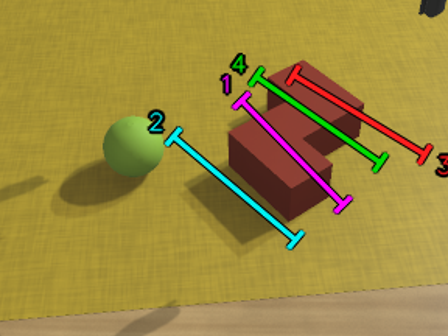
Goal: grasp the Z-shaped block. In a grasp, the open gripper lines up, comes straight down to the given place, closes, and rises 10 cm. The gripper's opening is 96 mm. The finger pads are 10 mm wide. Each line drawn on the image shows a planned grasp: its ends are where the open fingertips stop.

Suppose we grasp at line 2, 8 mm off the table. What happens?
The fingers miss it, and close on air.
